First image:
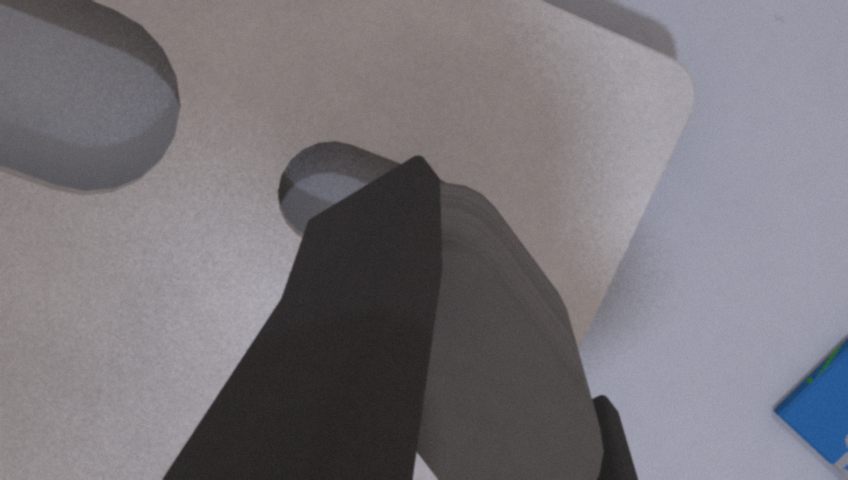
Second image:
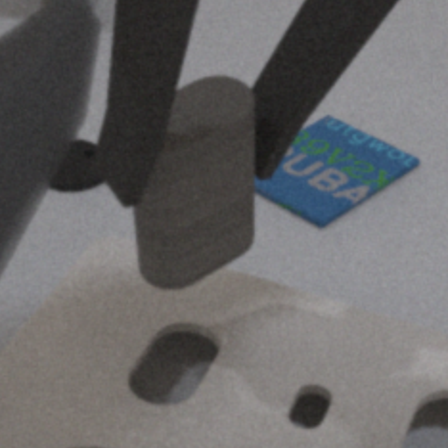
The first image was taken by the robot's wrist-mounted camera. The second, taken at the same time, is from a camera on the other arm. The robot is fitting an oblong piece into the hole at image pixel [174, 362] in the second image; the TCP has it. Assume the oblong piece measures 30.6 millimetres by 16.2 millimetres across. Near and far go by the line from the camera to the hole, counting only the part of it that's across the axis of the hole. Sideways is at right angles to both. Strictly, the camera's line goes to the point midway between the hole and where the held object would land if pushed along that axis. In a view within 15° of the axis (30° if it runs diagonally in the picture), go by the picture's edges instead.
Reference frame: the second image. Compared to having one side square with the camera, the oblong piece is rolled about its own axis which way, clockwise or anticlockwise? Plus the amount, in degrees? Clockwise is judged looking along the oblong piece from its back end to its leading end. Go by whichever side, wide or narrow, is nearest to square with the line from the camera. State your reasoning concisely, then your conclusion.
Across its leading end, its midline runs from (145, 280) to (246, 222)
Square to the camera, that would run from (134, 253) to (259, 247)
So it's rolled about 35° anticlockwise
Final answer: anticlockwise, 35°

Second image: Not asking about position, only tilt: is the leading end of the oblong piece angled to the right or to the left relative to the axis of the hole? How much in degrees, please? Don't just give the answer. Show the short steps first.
Leading end at (196, 250)
30 mm back along its center line: (192, 159)
If it were straight, that would be at (205, 144)
The difference has a component of 11.4 px to the left
At about 4.47 px/mm, that's 11.4 / 4.47 = 2.6 mm
Its back end leans asin(2.6 / 30) = 5° that way, so its leading end points to the right
Final answer: right, 5°

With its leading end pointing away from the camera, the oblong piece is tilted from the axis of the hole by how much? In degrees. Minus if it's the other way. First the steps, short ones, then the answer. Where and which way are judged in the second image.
If it were straight, the oblong piece would be seen about 53° from end-on
It's seen about 43° from end-on
Its back end leans 53 - 43 = 10° nearer to the camera, so its leading end points further from the camera
Final answer: +10

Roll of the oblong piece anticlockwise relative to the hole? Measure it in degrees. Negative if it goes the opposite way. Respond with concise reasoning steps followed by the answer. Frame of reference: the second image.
Across its leading end, its midline runs from (145, 280) to (246, 222)
Matched to the hole, that would run from (172, 295) to (220, 208)
So it's rolled about 31° clockwise
Final answer: -31

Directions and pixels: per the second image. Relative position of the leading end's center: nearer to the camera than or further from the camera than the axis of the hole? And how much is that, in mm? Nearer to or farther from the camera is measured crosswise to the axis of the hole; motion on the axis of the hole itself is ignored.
further, 12.4 mm

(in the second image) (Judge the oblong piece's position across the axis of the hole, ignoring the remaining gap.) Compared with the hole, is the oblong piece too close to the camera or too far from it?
Too far
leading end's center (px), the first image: (478, 284)
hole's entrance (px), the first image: (375, 210)
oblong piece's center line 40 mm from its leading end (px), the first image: (474, 380)
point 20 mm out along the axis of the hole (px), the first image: (386, 248)
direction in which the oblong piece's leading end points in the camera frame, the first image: [0.06, -0.19, 0.98]
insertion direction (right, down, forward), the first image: [-0.12, -0.28, 0.95]
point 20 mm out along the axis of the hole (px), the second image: (179, 298)
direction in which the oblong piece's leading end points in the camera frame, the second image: [0.03, 0.69, 0.72]
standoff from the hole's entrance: 25.2 mm
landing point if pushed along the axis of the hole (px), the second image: (190, 330)
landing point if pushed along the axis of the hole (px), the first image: (451, 232)
